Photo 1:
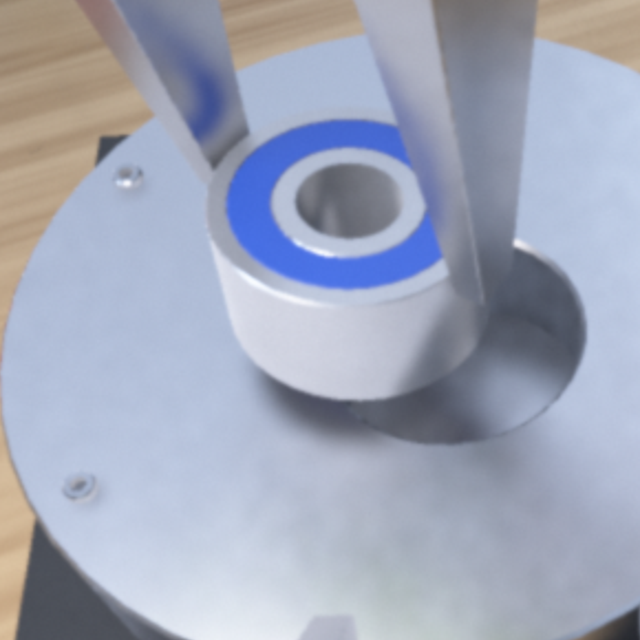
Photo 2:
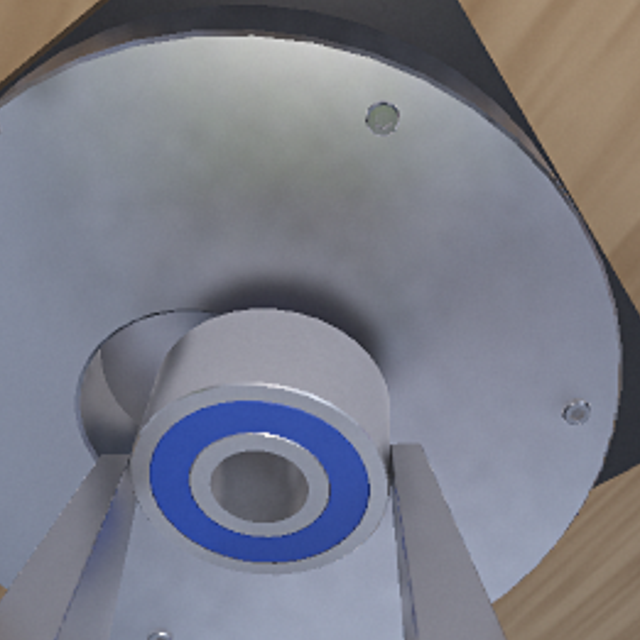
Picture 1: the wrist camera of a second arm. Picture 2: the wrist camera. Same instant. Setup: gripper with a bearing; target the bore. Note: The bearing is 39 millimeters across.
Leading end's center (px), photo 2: (272, 409)

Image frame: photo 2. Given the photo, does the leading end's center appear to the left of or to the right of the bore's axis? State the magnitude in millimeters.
12 mm right
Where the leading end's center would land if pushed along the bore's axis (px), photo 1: (367, 317)

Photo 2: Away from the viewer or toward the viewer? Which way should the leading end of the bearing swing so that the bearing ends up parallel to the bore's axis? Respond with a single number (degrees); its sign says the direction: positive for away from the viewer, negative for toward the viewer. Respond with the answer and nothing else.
7

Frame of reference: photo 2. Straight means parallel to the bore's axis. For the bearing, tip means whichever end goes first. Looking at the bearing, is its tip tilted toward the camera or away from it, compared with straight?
toward
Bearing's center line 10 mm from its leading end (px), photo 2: (265, 448)
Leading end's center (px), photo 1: (361, 298)
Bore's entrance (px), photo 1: (453, 332)

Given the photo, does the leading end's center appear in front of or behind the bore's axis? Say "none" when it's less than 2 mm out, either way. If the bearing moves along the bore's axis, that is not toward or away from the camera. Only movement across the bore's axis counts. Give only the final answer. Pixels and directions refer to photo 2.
In front

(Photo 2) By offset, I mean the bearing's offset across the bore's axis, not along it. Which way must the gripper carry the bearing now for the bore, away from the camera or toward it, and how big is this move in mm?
Away from the camera, 7 mm.
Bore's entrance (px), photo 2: (196, 418)
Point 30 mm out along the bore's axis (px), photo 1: (423, 186)
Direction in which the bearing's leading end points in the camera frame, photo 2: [0.05, -0.64, 0.77]

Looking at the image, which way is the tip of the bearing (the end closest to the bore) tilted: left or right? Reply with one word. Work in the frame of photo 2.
right

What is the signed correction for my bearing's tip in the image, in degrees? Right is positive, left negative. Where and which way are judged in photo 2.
-2°
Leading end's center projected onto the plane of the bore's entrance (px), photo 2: (273, 395)

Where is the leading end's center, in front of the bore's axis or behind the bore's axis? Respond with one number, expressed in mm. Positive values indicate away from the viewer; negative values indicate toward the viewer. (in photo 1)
7
